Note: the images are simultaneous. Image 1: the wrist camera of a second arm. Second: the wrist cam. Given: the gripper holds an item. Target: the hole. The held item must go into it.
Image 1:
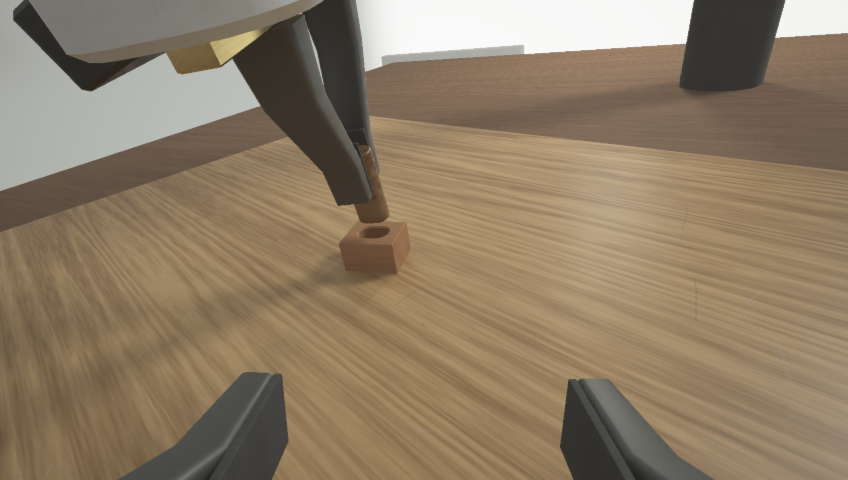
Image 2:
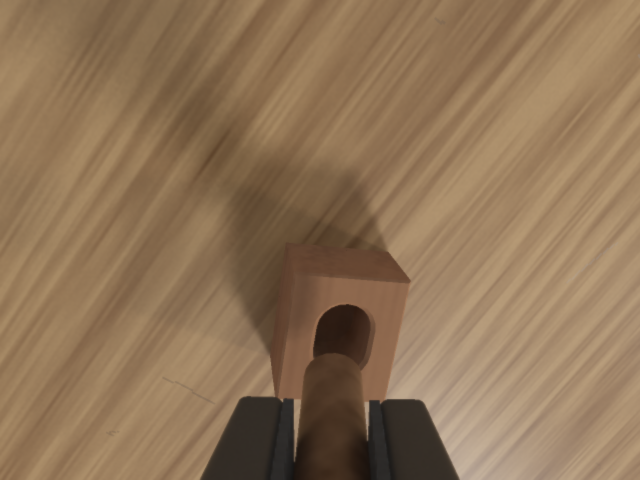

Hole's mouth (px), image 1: (373, 231)
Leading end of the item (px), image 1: (374, 217)
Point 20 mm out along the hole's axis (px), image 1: (364, 191)
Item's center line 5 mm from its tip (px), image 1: (371, 207)
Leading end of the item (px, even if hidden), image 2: (331, 389)
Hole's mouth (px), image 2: (342, 342)
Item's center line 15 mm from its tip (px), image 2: (330, 451)
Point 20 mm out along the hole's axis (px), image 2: (369, 413)
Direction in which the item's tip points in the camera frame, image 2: [0.02, -0.28, 0.96]
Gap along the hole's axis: 9 mm
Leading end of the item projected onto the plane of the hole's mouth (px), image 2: (322, 358)
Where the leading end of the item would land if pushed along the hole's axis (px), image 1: (378, 235)

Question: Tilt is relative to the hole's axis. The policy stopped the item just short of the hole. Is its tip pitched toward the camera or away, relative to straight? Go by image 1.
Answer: Its tip is pitched away from the camera.

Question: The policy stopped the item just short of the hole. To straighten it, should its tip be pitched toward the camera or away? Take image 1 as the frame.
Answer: Its tip should be pitched toward the camera.

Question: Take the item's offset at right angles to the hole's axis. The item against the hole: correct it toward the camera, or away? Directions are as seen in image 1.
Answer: away

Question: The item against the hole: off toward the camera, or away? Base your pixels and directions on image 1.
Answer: toward the camera

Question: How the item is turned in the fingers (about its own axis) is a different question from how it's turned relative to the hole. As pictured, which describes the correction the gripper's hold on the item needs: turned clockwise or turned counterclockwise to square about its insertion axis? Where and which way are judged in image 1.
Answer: It needs to be turned counterclockwise.

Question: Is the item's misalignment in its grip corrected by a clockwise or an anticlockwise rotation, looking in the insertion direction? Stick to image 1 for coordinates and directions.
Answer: Anticlockwise

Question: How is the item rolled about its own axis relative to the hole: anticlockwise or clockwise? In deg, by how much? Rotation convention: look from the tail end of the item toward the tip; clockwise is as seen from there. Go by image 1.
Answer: Anticlockwise, 3°

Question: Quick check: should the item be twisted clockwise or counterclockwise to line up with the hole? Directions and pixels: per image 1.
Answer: clockwise

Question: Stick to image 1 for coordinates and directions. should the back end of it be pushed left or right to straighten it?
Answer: right

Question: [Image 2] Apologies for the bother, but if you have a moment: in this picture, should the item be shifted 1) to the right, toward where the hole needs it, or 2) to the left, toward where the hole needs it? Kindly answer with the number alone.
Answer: 1
